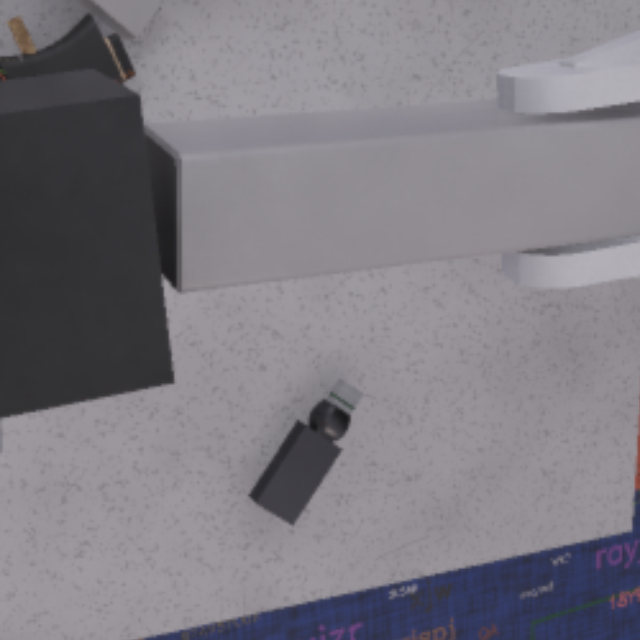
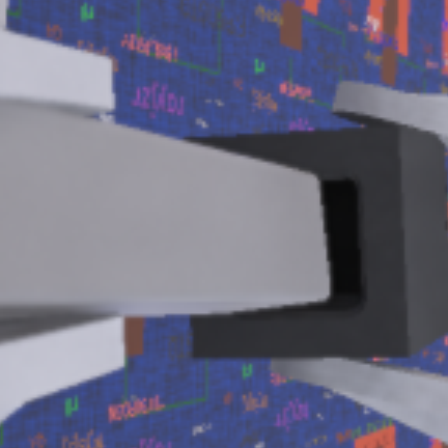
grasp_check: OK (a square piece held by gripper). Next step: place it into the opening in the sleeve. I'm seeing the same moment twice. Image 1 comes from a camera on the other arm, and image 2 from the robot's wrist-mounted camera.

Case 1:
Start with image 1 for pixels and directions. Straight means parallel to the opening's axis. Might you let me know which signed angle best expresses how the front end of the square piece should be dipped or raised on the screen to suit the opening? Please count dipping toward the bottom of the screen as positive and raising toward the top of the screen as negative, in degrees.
+4°
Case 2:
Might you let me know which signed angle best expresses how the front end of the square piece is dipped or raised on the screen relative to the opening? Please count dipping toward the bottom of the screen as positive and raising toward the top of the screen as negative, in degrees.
-4°
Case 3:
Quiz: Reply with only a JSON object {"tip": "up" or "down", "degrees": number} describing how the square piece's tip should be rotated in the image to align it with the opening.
{"tip": "down", "degrees": 4}
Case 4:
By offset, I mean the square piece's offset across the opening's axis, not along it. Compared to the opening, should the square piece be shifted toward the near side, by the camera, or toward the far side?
Toward the near side, 2.2 mm.
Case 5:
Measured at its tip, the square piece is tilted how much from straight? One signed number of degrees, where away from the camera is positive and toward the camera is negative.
-5°
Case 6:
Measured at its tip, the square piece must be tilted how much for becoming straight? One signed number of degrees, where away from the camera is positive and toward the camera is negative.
+5°
